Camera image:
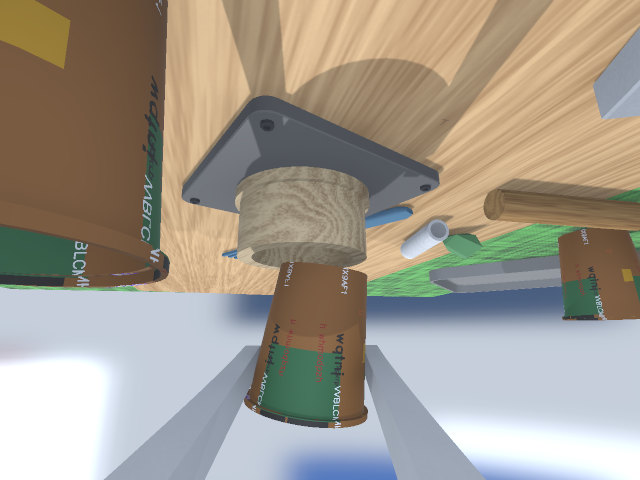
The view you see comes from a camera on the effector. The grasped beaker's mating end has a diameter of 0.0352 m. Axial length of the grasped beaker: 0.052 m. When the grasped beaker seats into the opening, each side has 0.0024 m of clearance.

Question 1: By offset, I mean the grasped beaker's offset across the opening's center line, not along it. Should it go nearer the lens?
Yes
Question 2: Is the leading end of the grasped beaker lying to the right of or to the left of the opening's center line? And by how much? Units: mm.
8.8 mm right
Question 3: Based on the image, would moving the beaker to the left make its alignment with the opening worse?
No
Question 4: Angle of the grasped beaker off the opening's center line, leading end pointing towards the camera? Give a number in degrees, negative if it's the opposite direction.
4
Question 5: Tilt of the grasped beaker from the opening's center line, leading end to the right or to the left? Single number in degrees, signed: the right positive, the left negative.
8
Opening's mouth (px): (302, 259)
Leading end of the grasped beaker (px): (324, 270)
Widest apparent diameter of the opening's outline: 101 px
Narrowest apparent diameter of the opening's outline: 22 px
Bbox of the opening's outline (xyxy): [251, 246, 352, 268]
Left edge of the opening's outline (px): (252, 259)
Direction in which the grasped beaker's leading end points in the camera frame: [0.13, -0.97, 0.20]
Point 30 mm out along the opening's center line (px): (301, 337)
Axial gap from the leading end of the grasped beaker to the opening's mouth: 3.9 mm
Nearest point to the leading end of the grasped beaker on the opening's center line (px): (302, 268)
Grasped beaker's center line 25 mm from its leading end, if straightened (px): (324, 333)
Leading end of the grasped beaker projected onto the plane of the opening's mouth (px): (324, 261)
